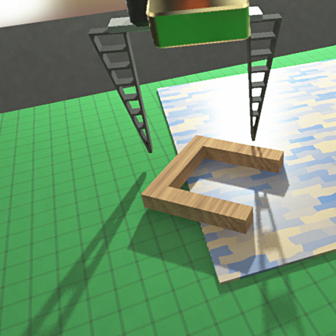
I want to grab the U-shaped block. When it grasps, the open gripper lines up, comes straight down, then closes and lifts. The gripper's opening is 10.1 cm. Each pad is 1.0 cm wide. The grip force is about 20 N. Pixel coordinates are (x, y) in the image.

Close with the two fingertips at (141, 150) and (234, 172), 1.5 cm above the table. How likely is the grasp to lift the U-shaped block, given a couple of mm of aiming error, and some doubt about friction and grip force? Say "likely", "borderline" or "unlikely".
borderline
